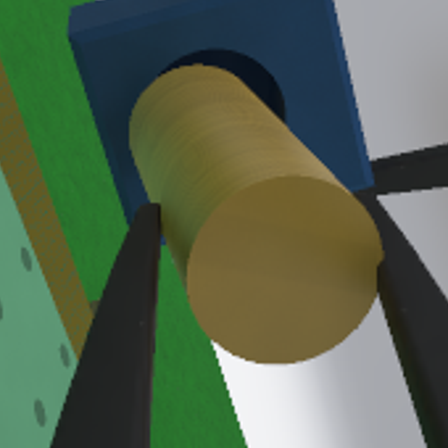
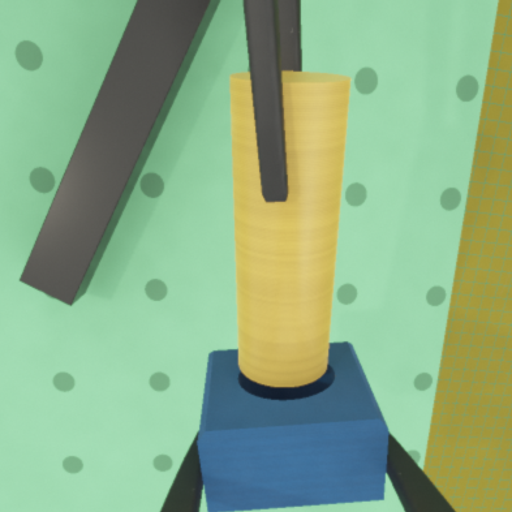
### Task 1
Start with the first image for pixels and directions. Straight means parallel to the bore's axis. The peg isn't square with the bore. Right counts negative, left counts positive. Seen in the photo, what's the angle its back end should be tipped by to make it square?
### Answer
5.6°
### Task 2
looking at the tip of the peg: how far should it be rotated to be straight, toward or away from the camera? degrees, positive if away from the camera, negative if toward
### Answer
-3.3°
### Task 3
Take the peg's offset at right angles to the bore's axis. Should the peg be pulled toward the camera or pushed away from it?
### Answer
pulled
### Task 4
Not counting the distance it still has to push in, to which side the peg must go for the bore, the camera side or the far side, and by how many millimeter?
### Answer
To the camera side, 0.7 mm.
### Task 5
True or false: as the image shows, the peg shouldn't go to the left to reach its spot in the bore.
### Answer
True
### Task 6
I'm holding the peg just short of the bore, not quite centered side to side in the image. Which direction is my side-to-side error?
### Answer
Leftward.
